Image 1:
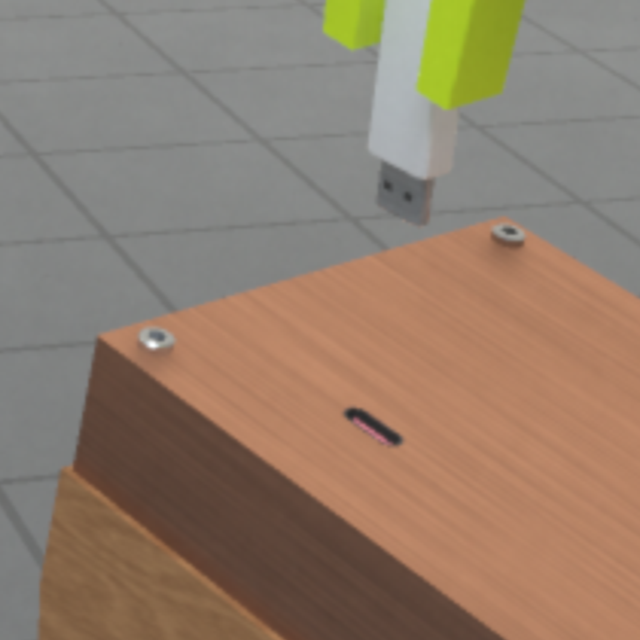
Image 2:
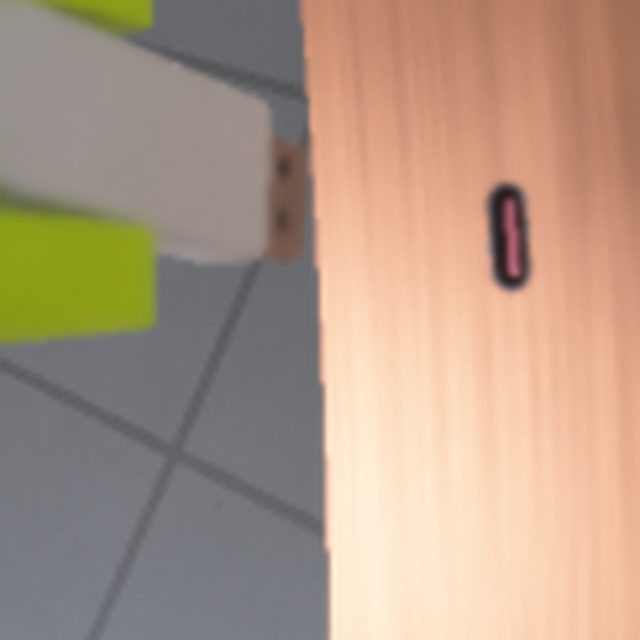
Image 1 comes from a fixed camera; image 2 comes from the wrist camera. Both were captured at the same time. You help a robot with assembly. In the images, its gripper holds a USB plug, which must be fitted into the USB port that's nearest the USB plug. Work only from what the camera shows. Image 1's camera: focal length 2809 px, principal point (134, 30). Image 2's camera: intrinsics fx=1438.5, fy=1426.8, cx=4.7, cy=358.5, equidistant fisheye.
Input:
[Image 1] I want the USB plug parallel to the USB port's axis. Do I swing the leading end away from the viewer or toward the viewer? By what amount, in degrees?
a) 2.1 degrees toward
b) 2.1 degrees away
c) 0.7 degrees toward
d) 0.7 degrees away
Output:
b
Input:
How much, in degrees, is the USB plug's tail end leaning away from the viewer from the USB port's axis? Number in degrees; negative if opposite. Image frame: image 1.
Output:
2.1
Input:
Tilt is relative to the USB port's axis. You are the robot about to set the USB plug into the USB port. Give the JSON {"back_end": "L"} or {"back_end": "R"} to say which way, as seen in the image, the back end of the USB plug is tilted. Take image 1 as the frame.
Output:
{"back_end": "L"}
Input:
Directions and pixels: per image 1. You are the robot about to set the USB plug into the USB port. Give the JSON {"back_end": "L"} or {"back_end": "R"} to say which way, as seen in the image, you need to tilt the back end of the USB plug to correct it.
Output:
{"back_end": "R"}
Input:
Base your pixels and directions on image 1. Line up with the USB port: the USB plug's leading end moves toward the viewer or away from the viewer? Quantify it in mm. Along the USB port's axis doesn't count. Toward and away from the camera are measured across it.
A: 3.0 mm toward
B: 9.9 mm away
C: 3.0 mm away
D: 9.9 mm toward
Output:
C
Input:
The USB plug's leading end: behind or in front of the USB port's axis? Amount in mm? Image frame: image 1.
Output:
3.0 mm in front
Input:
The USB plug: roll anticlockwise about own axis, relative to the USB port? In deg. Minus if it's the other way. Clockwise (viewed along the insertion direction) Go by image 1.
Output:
-2.9
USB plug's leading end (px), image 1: (402, 214)
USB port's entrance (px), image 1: (373, 426)
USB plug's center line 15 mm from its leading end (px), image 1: (416, 101)
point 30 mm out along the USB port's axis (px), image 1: (420, 222)
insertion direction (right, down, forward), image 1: [-0.16, 0.90, 0.40]
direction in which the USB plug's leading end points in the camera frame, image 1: [-0.08, 0.93, 0.35]
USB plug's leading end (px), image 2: (291, 204)
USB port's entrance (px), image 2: (508, 237)
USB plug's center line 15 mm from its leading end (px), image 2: (163, 158)
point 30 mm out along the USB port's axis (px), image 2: (356, 202)
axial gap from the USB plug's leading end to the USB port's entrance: 32.0 mm
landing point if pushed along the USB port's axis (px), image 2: (467, 239)
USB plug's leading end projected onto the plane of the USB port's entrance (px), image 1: (351, 433)
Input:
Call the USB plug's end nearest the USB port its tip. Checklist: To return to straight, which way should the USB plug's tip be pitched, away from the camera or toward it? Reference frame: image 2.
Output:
The tip should be pitched 3.0° away from the camera.
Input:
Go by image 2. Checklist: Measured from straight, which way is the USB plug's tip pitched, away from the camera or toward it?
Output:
The tip is pitched 3.0° toward the camera.
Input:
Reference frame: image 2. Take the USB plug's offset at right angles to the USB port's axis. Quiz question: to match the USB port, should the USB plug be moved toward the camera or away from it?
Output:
Toward it
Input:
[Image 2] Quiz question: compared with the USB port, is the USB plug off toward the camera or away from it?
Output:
Away from it
